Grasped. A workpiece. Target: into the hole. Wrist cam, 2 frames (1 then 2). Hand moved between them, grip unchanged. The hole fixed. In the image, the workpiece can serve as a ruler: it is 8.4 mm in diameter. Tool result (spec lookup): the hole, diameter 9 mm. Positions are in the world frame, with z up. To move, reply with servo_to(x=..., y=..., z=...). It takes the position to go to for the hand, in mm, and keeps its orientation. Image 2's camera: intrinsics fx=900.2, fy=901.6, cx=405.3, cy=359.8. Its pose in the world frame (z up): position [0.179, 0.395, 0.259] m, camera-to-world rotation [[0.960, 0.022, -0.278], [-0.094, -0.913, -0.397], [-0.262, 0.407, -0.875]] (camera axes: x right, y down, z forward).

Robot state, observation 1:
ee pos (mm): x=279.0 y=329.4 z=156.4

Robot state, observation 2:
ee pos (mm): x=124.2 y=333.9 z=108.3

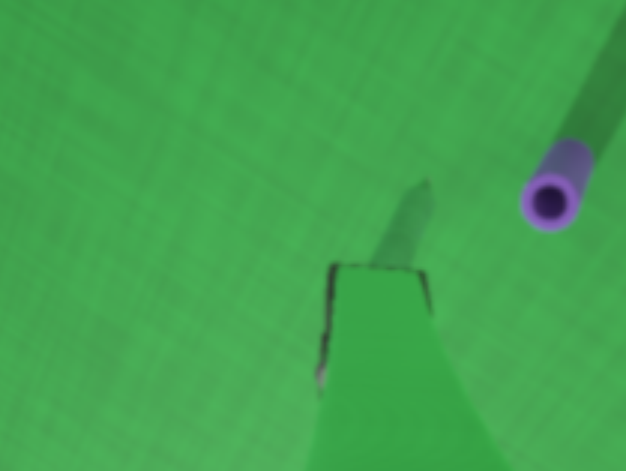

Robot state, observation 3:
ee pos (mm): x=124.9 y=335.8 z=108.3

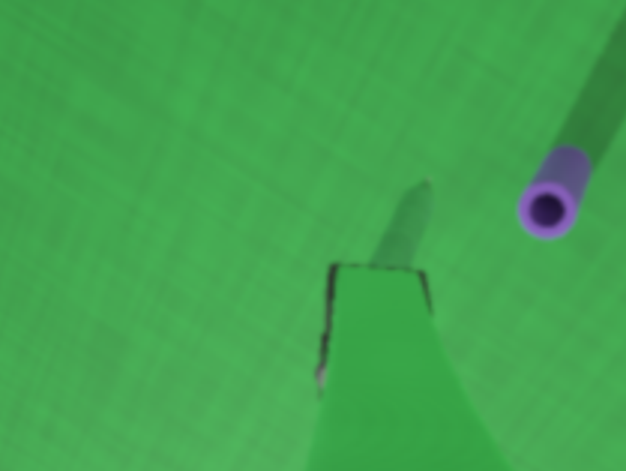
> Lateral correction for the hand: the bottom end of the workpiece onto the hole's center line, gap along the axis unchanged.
servo_to(x=153.6, y=326.7, z=108.3)
